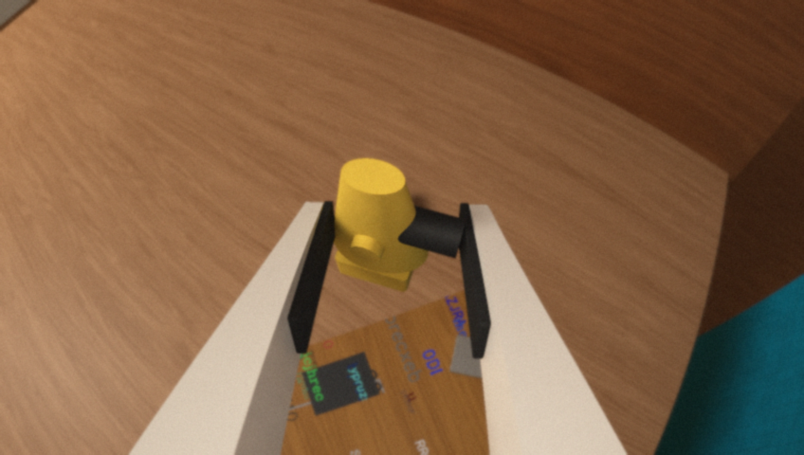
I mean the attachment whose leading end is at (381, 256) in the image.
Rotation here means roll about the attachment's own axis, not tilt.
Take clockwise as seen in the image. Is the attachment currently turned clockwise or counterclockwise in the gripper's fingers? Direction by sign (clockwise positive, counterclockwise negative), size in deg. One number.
16
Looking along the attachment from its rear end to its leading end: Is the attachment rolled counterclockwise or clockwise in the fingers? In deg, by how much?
Clockwise, 16°
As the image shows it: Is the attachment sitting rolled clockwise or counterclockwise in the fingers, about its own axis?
Clockwise
